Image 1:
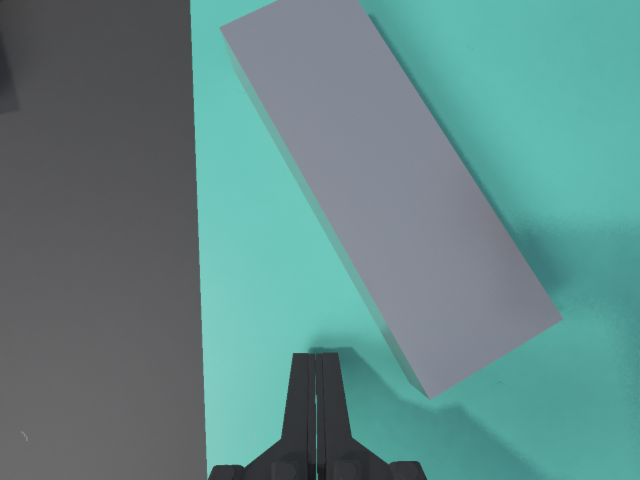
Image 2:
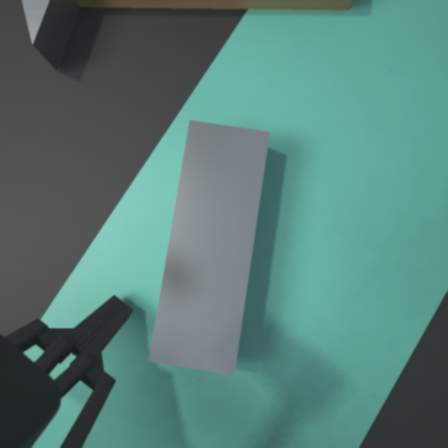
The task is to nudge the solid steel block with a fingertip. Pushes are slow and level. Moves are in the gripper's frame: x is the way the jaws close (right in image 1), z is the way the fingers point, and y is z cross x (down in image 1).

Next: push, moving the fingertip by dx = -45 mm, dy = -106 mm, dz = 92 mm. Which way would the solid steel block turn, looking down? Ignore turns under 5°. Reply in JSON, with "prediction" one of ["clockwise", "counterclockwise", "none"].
{"prediction": "none"}
